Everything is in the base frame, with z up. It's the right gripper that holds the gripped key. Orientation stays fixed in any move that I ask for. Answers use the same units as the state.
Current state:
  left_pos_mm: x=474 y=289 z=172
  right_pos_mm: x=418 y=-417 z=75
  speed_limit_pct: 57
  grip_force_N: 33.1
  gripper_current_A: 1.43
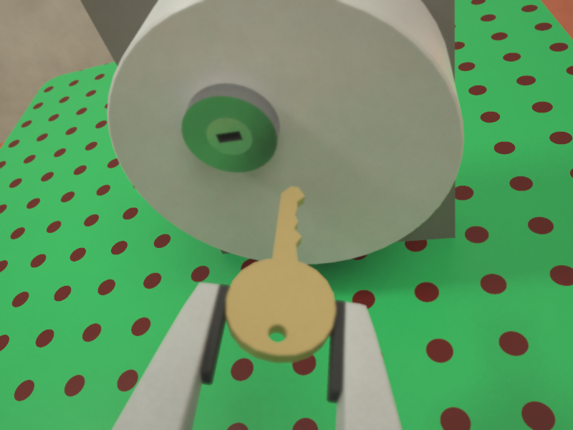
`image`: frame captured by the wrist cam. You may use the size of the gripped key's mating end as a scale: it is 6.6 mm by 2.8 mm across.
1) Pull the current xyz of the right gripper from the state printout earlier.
x=418 y=-417 z=75

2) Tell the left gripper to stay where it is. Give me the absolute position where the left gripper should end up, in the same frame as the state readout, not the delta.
x=474 y=289 z=172
